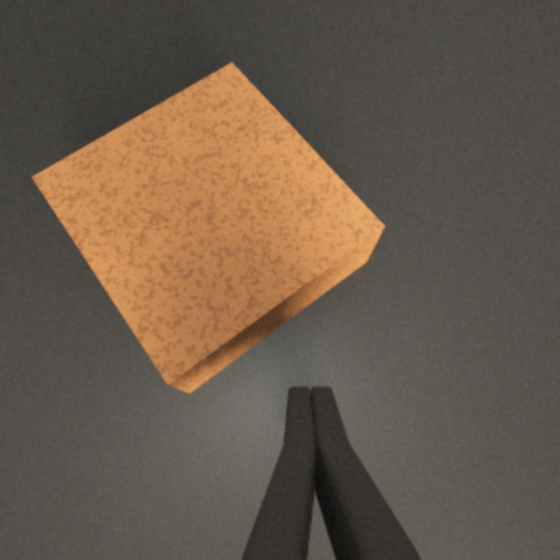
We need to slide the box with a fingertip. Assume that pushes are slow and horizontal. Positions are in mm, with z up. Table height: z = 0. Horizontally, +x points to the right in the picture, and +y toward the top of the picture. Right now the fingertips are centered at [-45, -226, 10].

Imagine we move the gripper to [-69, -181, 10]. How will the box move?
It slides along with almost no turn.

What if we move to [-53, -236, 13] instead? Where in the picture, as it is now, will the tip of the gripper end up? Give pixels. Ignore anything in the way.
[286, 445]

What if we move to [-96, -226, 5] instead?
[163, 414]
